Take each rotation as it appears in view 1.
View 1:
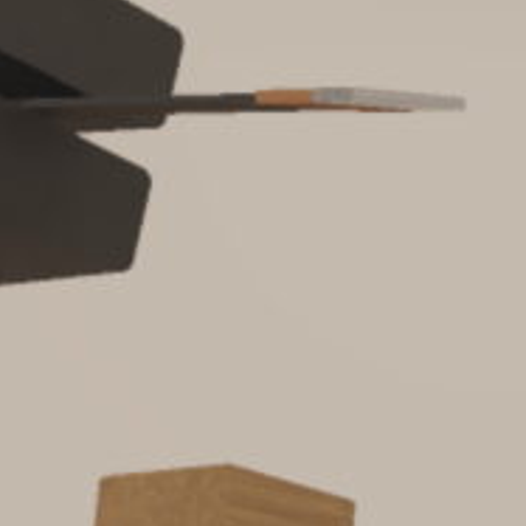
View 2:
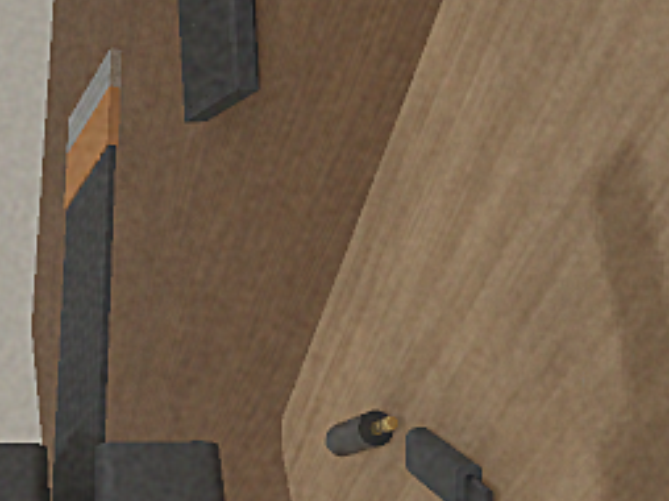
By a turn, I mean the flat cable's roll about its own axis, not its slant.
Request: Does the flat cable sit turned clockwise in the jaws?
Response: no

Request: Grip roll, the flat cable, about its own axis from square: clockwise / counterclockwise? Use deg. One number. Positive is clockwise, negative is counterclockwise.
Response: -17
